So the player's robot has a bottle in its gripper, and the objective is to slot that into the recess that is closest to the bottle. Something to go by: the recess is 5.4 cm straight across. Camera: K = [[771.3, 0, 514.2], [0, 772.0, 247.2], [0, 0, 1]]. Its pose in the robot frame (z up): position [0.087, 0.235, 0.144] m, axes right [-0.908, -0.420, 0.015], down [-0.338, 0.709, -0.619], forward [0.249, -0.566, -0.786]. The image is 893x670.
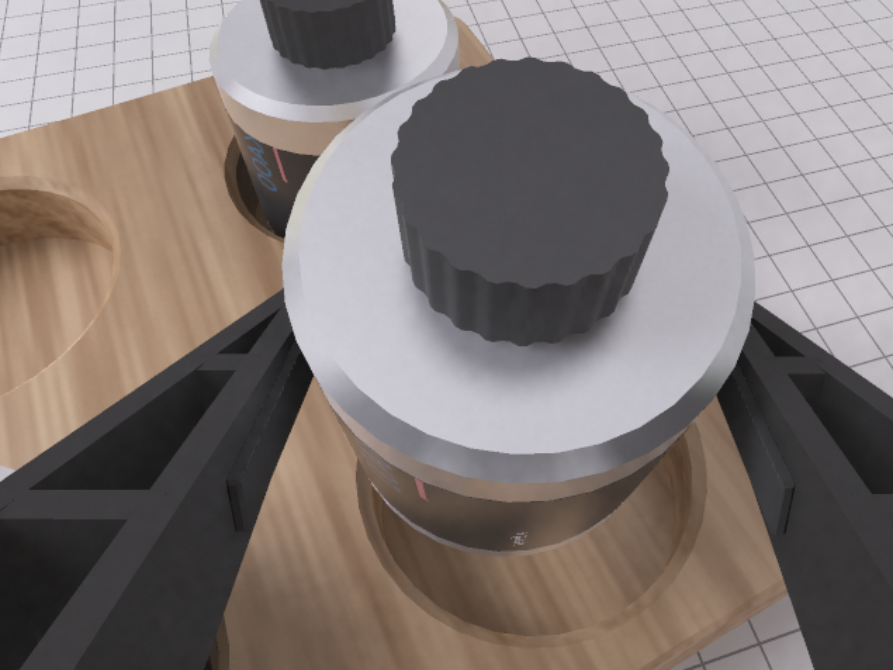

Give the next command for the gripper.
Swing the bottle's back end 2.3 deg left and 9.2 deg farther from the camera, pivoting on its lower end. Move the bottle 5 mm right and 4 mm closer to the camera. Then slide it straight in.
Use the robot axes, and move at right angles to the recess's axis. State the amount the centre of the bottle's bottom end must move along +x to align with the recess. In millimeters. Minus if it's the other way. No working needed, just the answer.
-6
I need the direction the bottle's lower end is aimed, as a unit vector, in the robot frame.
[0.10, -0.13, -0.99]
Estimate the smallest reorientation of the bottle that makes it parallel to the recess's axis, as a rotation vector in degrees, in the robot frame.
[8, 6, 0]
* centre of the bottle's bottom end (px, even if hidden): [504, 396]
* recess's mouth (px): [531, 455]
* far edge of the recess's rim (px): [535, 319]
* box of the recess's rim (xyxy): [368, 319, 694, 631]
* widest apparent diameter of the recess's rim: 327 px
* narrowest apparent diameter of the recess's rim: 311 px
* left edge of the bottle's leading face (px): [365, 388]
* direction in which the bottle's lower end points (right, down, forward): [-0.05, 0.48, 0.87]
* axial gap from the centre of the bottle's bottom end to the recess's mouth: 14 mm
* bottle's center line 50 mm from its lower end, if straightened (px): [506, 173]
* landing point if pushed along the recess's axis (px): [503, 433]
